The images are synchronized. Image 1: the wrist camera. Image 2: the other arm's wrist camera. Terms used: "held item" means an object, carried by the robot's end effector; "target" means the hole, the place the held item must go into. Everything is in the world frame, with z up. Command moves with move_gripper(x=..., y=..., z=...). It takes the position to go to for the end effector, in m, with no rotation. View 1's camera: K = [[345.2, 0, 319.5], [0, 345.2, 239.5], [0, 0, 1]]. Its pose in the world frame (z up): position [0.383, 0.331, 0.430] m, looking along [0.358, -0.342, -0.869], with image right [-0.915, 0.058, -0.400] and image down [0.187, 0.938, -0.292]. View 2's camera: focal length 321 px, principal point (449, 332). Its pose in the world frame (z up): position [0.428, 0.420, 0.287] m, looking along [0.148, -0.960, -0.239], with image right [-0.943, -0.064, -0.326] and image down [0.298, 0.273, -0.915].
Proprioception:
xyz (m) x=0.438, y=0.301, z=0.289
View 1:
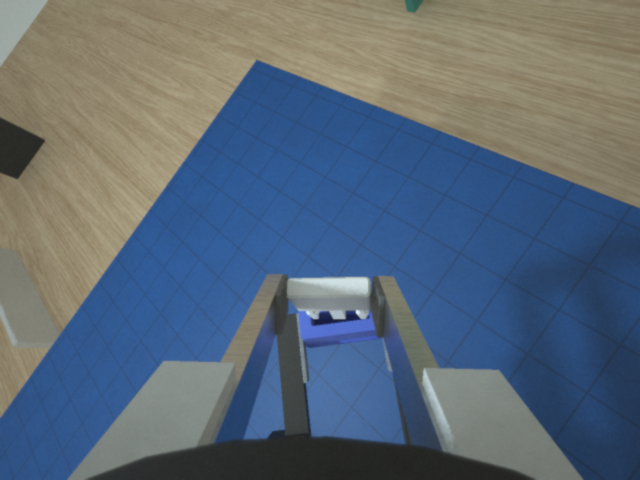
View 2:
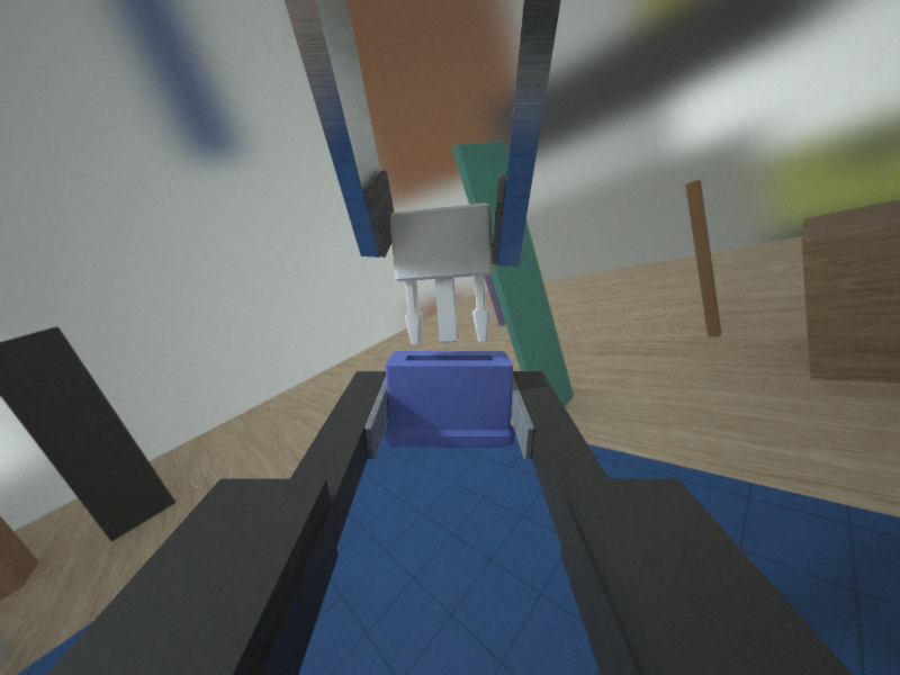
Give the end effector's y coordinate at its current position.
0.301
